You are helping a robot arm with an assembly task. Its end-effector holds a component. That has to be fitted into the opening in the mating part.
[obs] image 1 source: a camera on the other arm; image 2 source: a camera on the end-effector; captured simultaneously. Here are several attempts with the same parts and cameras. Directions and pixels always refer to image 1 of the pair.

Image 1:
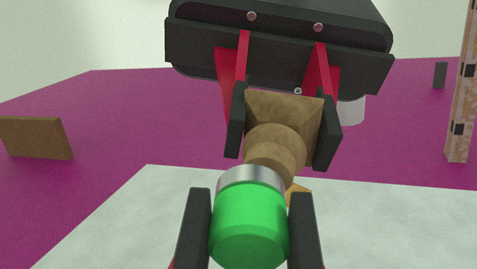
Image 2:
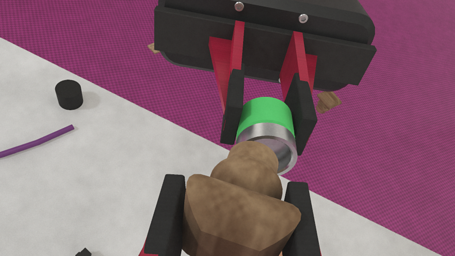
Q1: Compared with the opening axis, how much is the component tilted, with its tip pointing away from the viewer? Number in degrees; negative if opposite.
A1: -1

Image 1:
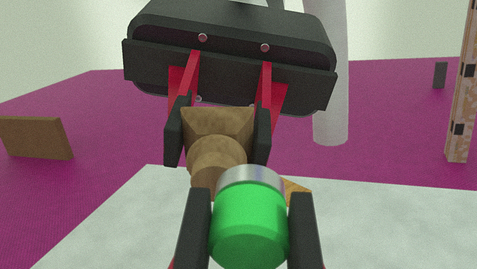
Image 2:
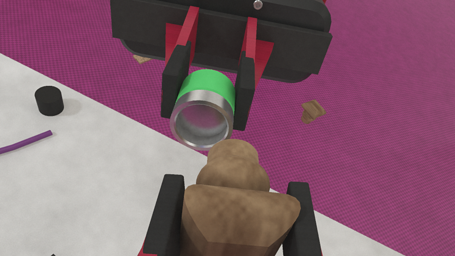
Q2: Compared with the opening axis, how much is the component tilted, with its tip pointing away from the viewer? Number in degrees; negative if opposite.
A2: -5

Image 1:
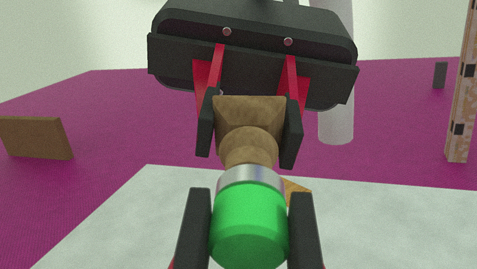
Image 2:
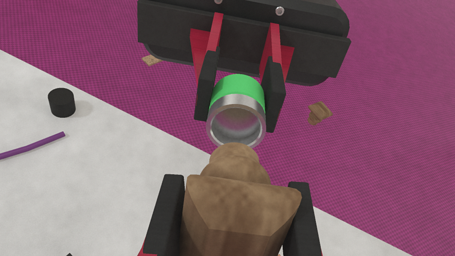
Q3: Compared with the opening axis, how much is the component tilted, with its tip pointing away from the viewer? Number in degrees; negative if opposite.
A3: 4

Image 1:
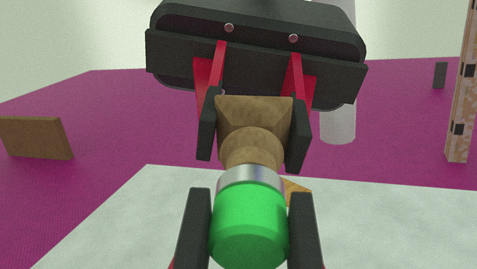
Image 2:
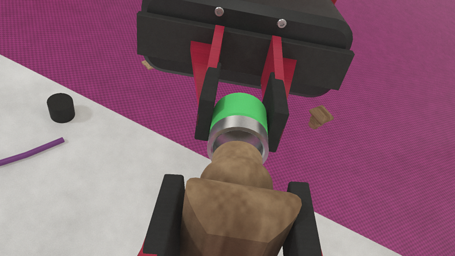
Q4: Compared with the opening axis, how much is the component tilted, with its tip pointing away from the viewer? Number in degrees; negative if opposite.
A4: 0

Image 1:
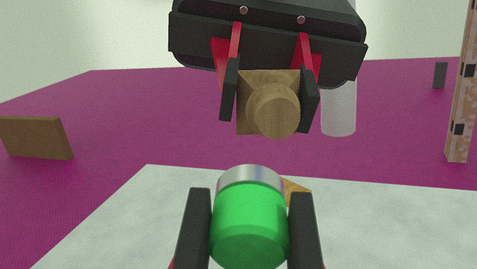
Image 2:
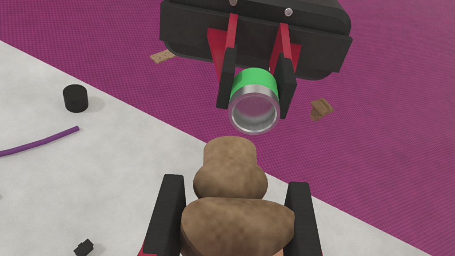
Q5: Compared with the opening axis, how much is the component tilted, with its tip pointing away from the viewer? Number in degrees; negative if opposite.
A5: -19

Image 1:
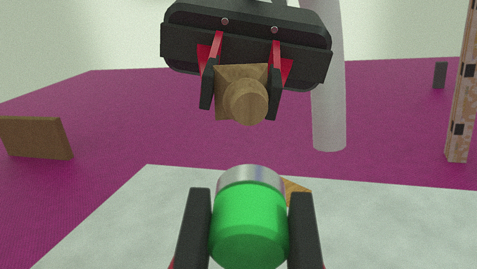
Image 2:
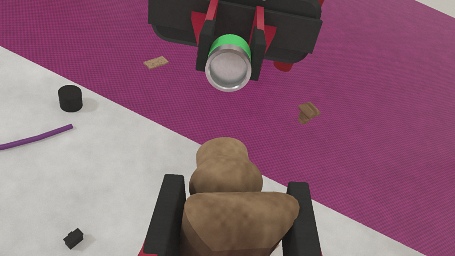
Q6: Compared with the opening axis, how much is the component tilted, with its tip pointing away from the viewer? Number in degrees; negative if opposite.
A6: -13
